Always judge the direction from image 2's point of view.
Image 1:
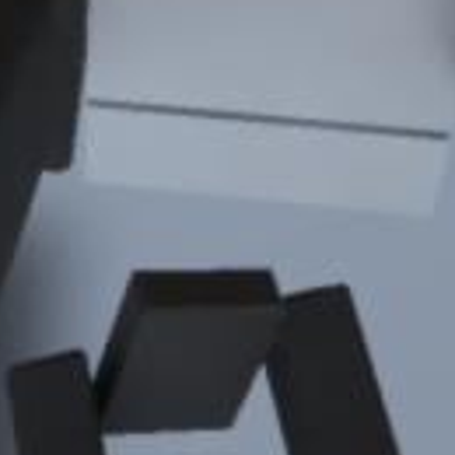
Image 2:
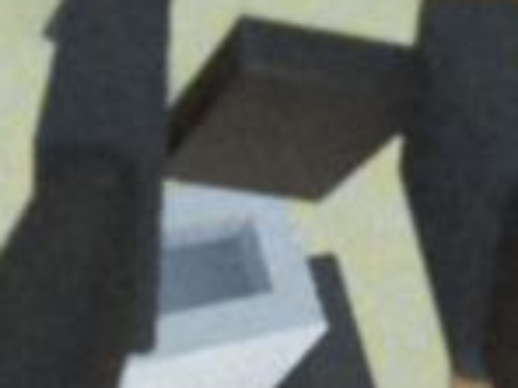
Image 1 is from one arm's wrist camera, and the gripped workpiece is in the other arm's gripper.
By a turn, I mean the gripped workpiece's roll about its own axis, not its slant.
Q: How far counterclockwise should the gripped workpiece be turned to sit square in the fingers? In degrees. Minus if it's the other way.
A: -2

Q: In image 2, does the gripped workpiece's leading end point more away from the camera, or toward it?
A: away

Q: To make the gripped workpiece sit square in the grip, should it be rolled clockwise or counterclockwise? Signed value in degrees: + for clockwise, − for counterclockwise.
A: 2
